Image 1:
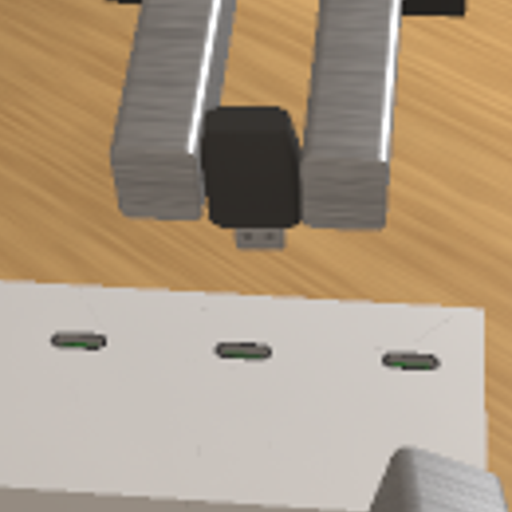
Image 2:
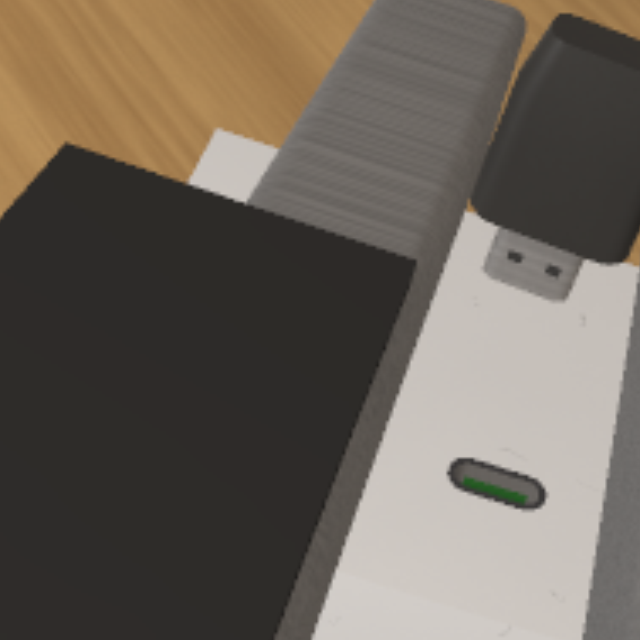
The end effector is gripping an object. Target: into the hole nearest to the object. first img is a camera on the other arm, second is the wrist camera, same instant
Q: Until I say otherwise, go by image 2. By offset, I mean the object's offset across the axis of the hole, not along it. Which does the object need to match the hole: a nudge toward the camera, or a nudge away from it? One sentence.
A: It needs a nudge toward the camera.
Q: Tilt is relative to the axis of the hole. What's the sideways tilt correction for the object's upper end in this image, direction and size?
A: Left, 3°
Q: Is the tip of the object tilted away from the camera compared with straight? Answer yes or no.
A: no
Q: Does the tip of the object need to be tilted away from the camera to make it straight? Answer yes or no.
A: yes
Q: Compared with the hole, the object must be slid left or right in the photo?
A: Right
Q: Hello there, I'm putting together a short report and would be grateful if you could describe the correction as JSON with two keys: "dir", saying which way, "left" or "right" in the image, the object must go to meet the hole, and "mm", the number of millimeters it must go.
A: {"dir": "right", "mm": 4.0}
